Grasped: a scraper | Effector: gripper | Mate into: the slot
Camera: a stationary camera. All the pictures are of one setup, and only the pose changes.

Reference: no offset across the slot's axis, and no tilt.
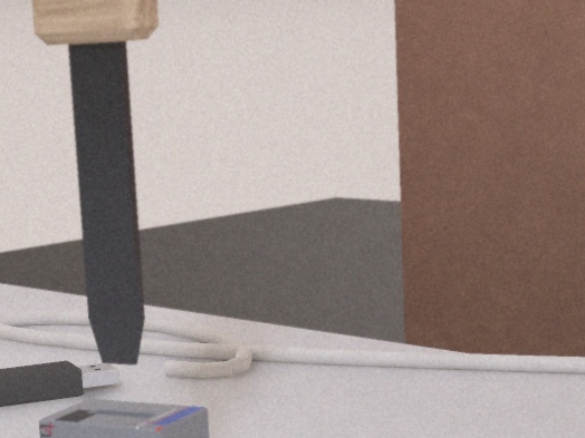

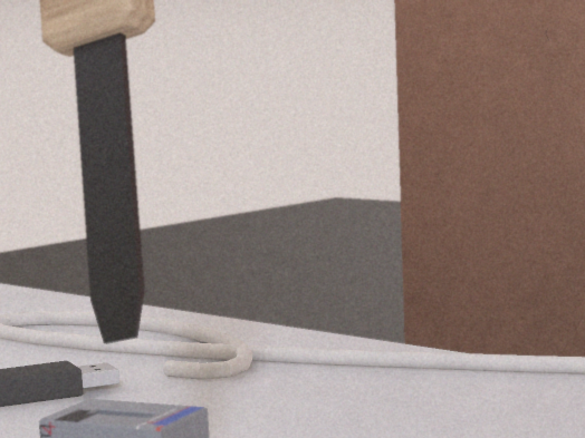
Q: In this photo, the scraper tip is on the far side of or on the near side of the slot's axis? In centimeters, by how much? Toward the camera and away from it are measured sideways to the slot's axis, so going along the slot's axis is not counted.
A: Far side, 0.16 cm
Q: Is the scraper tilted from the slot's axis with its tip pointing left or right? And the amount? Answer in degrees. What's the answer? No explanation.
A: 0°
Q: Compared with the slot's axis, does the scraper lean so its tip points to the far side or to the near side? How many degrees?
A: Near side, 22°
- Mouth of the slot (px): (123, 412)

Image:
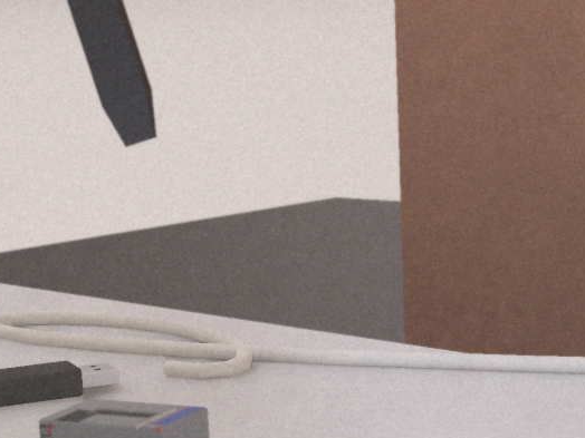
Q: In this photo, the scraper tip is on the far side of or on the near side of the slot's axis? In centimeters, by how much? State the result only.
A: Far side, 1.21 cm
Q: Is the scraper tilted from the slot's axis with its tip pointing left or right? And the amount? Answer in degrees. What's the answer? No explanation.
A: Right, 14°
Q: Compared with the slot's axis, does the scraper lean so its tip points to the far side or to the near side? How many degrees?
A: Near side, 4°
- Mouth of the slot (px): (123, 412)

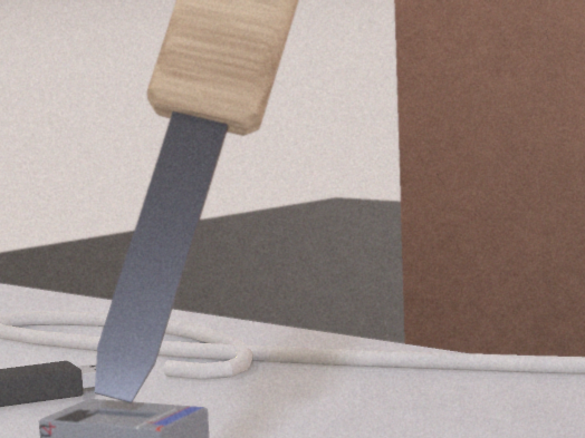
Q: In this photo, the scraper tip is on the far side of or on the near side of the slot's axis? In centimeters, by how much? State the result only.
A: Near side, 0.16 cm
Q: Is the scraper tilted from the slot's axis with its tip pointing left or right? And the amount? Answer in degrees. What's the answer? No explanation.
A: Left, 21°
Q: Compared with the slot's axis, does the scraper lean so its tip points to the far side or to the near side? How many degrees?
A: Near side, 28°
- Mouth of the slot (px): (123, 412)

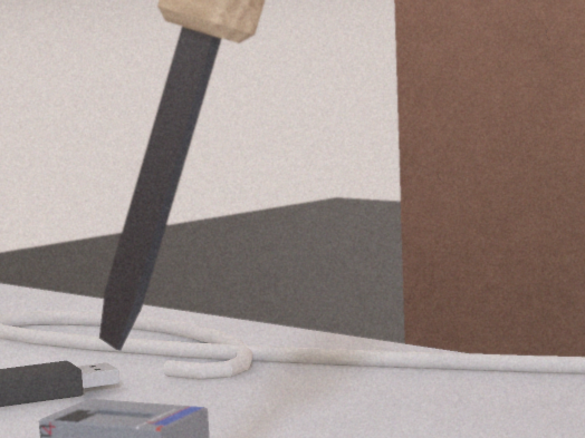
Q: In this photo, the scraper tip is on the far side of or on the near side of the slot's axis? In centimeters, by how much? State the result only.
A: Near side, 0.18 cm
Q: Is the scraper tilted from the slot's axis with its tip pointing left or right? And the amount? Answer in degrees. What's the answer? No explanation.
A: Left, 20°
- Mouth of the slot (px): (123, 412)

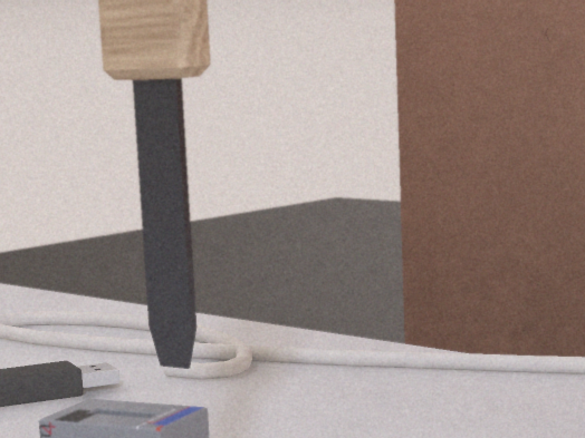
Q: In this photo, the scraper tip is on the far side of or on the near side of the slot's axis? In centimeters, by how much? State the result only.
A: Far side, 2.98 cm
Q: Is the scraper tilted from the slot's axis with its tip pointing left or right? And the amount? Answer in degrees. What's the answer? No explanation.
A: 0°
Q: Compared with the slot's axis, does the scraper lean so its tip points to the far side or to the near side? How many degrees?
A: 0°
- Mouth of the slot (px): (123, 412)

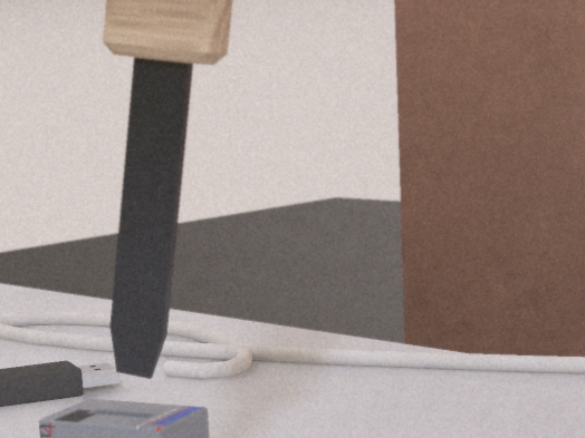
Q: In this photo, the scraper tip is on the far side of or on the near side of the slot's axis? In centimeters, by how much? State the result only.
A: Far side, 0.34 cm
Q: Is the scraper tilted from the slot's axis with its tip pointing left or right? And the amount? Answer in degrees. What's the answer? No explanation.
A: Left, 9°
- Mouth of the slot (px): (123, 412)

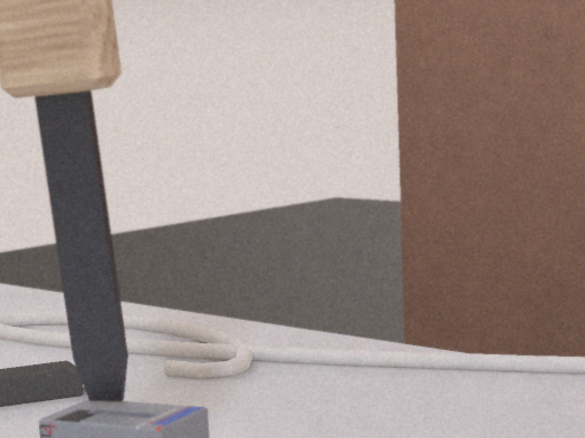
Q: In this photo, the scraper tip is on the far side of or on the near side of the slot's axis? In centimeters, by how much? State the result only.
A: Far side, 0.64 cm
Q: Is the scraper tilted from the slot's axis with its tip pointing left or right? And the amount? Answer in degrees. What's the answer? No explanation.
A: Right, 4°
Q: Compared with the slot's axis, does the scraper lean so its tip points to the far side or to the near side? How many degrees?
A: Far side, 1°
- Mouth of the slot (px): (123, 412)
